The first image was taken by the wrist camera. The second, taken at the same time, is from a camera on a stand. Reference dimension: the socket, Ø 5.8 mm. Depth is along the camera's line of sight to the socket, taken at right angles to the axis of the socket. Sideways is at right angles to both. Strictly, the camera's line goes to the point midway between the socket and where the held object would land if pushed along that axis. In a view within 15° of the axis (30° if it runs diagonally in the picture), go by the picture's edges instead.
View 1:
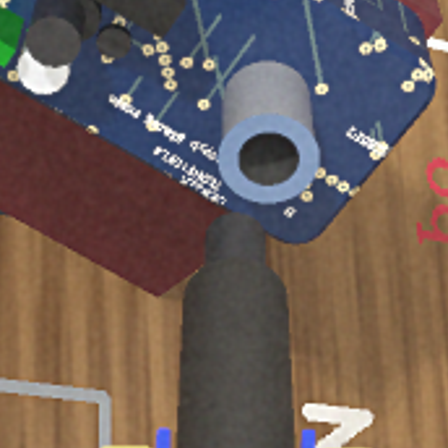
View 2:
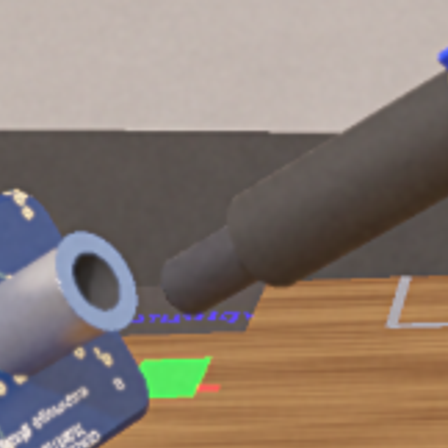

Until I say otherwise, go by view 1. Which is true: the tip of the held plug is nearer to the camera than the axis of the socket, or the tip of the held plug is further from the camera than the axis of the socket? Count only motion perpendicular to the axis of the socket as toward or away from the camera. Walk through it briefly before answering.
View 1: tip at (235, 233), socket at (268, 159)
View 2: tip at (178, 291), socket at (96, 281)
Let g be the gap along the axis, d the offset away from view 1's camera, and s the offset to the right in view 1
s ≈ -3.2 mm
In view 1 it looks 6.7 mm out along the axis: 0.49 g + 0.87 d + 0.02 s = 6.7
In view 2 it looks 5.7 mm out along the axis: 0.77 g + 0.36 d + 0.53 s = 5.7
Solving: g = 8.1 mm, d = 3.2 mm
Answer: further
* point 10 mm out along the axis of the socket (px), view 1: (270, 213)
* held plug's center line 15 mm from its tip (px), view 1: (235, 328)
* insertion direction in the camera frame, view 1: [0.08, -0.54, 0.84]
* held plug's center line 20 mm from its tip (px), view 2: (340, 195)
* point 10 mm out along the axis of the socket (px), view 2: (171, 235)
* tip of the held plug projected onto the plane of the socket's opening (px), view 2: (116, 327)
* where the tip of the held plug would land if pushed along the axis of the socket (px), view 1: (235, 188)
